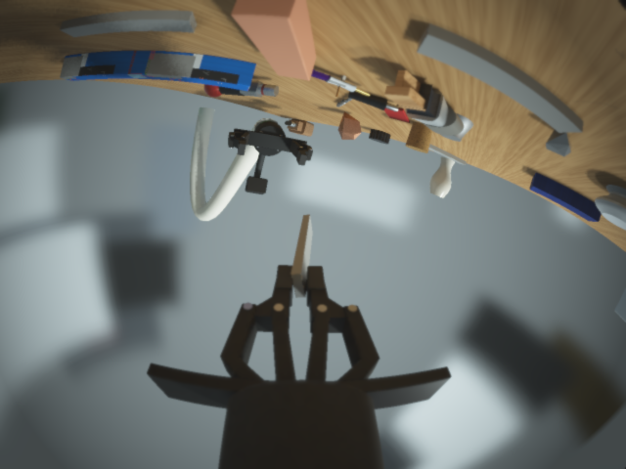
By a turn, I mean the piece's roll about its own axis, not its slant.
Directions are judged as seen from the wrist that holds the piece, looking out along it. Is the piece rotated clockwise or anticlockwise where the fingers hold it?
Anticlockwise

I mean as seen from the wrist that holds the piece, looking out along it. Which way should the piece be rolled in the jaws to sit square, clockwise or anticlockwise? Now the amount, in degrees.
Clockwise, 10°

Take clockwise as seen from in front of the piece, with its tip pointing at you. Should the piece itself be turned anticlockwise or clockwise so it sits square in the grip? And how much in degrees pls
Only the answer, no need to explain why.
Anticlockwise, 10°

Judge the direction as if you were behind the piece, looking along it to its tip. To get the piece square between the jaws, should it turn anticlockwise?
No
